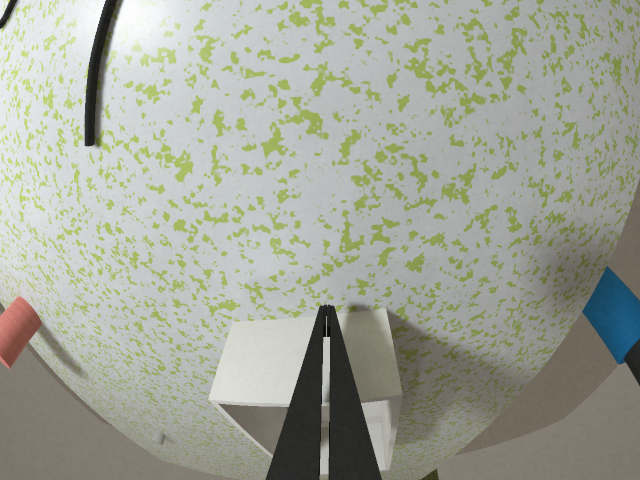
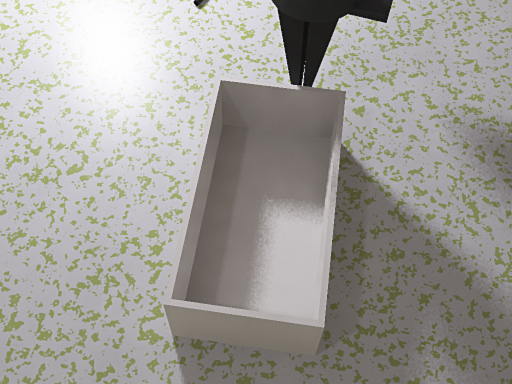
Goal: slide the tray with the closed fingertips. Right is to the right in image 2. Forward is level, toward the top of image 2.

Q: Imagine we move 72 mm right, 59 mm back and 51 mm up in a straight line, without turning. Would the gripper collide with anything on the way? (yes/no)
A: yes
